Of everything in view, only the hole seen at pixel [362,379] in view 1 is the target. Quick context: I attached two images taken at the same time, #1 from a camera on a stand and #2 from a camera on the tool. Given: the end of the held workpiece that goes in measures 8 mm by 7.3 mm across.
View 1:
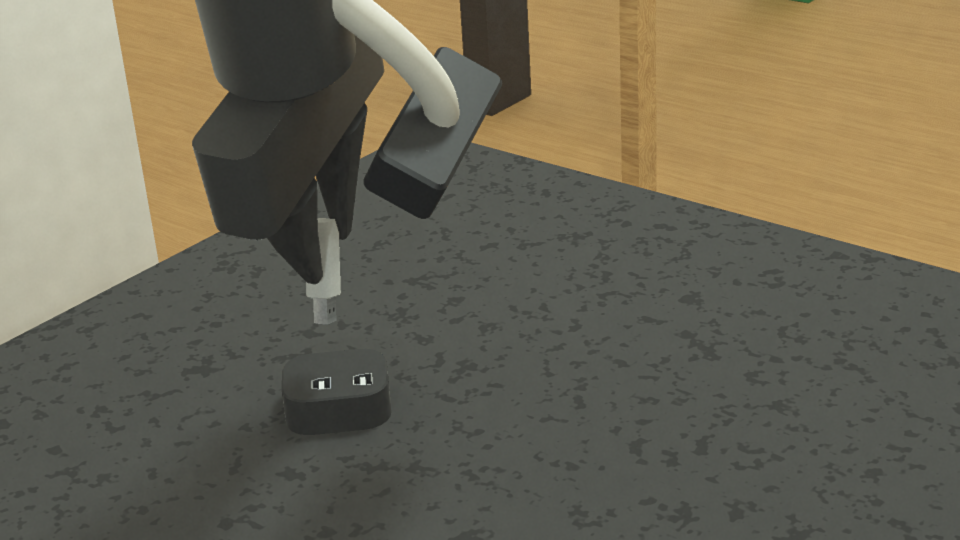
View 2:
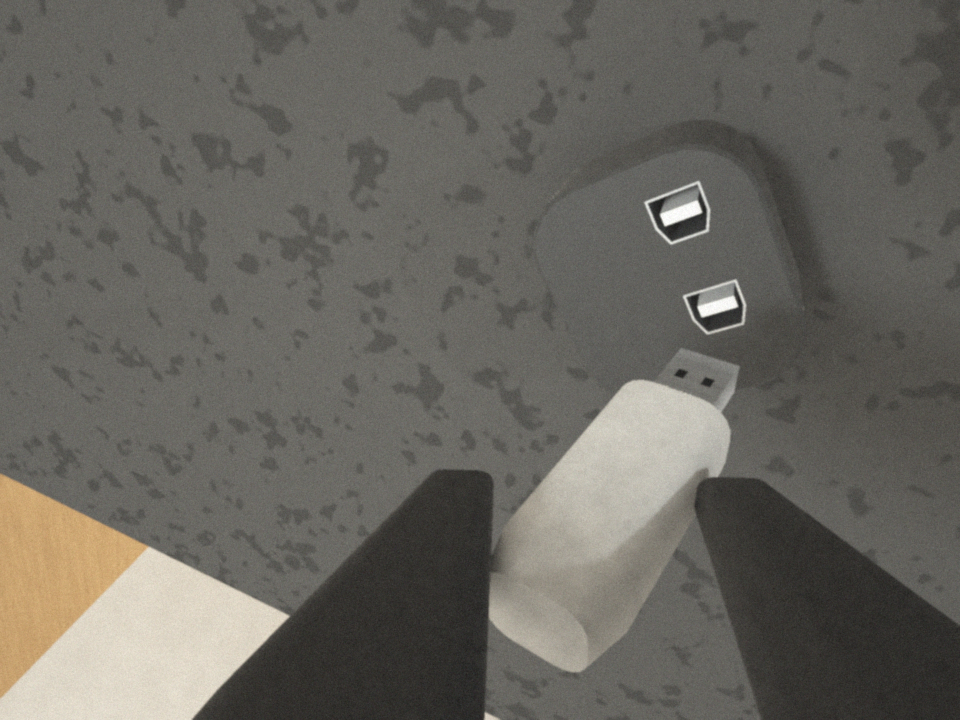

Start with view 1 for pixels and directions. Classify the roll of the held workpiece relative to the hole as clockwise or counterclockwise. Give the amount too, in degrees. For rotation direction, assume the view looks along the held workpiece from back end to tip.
clockwise, 28°
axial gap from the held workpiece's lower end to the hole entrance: 32 mm
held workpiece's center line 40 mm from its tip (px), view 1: [321, 231]
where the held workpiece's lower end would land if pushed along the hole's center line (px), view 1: [332, 384]
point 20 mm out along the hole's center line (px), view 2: [669, 260]
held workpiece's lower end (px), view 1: [324, 322]
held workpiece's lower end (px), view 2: [706, 377]
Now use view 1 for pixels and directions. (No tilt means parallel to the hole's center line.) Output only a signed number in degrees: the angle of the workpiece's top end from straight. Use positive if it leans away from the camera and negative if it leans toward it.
17
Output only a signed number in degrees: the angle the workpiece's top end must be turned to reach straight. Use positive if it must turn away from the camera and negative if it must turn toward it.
-17
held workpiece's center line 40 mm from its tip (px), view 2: [559, 584]
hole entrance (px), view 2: [680, 215]
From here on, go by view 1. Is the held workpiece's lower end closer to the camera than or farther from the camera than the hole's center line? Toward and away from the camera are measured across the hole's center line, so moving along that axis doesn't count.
closer
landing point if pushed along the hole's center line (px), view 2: [716, 282]
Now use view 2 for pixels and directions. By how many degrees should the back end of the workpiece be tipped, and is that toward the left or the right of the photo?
17°, toward the right.
